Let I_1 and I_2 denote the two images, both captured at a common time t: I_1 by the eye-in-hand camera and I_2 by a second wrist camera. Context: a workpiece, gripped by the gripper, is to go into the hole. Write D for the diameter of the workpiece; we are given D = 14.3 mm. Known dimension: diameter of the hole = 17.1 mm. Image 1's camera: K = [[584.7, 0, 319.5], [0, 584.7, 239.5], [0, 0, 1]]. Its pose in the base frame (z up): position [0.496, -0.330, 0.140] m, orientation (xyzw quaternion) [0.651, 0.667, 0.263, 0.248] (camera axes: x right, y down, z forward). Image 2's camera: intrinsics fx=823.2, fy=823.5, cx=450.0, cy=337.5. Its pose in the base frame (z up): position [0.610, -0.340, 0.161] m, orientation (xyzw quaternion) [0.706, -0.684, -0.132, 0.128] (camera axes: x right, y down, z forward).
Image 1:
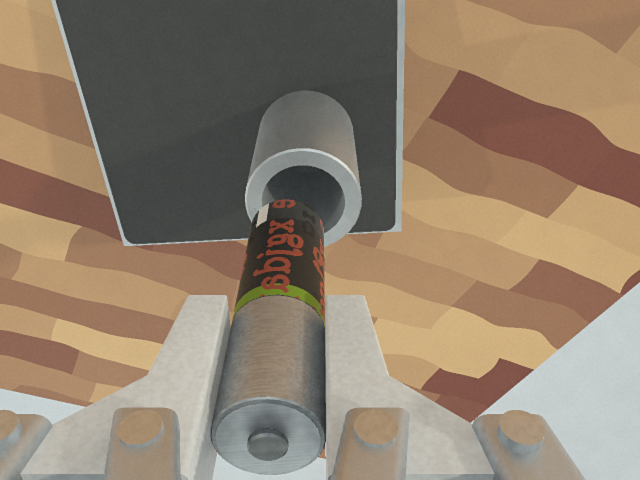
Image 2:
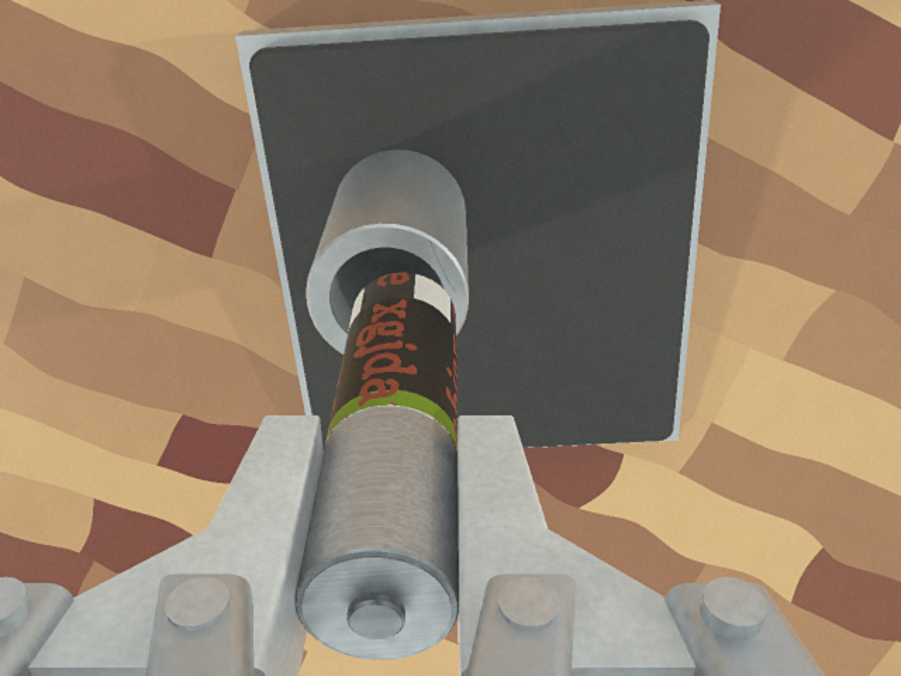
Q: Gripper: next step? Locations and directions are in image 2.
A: Move the workpiece 3 mm left and 2 mm farther from the camera. Then slide it straight in.
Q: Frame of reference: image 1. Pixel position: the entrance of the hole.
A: (303, 203)
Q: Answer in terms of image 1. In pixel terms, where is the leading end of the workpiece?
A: (287, 231)
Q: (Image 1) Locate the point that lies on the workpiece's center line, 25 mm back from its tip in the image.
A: (280, 311)
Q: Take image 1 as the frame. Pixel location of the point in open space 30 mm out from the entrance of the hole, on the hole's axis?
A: (299, 294)
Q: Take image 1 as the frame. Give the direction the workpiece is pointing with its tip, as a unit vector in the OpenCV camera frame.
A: [0.00, -0.53, 0.85]
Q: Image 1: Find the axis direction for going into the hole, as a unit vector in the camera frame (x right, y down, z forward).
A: [0.00, -0.55, 0.84]
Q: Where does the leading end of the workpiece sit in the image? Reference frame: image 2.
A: (404, 317)
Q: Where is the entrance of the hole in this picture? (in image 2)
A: (387, 300)
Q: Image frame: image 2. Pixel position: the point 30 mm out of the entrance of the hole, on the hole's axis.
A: (369, 421)
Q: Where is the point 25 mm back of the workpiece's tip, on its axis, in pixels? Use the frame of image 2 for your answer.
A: (393, 430)
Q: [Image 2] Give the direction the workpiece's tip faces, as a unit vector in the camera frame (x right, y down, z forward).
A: [0.00, -0.53, 0.85]
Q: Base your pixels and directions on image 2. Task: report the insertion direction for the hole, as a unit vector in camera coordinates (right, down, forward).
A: [0.00, -0.51, 0.86]
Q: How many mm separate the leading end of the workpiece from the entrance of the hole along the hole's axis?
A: 8 mm
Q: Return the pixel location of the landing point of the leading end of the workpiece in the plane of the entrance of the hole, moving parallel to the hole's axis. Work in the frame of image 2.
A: (407, 290)
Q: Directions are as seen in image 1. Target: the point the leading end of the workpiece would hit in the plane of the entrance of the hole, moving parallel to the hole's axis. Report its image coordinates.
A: (289, 209)
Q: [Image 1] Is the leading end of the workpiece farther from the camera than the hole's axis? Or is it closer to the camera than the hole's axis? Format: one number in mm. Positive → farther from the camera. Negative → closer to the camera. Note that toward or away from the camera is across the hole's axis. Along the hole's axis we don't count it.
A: 2
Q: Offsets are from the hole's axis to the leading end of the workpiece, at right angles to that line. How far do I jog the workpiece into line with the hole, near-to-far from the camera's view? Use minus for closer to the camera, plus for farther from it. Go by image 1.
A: -2 mm
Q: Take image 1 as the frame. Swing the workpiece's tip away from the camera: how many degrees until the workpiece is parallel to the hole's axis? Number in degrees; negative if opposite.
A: -1
